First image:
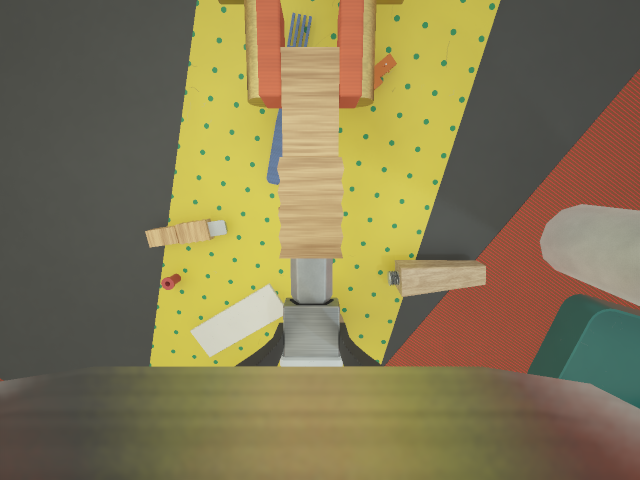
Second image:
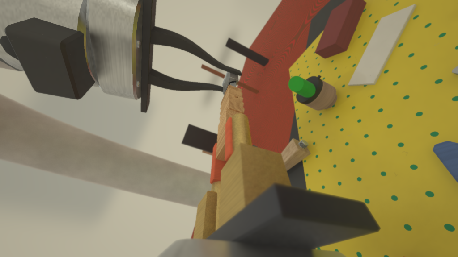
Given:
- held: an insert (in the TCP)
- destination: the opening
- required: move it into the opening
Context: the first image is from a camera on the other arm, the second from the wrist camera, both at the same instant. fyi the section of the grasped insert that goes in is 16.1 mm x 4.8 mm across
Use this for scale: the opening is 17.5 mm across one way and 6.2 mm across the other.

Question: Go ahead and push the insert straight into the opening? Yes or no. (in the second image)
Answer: Yes. It's lined up and straight, so slide it straight in.
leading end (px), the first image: x=311, y=301
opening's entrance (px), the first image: x=311, y=301
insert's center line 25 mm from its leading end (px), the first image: x=311, y=237
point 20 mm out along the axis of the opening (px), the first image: x=311, y=250
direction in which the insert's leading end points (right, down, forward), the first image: [0.00, 0.99, 0.15]
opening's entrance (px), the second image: x=230, y=87
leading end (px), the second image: x=230, y=87
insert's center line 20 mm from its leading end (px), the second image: x=230, y=97
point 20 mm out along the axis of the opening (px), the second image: x=230, y=97
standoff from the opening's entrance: 0.2 mm
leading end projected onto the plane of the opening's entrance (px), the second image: x=230, y=87
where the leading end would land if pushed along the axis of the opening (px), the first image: x=311, y=301
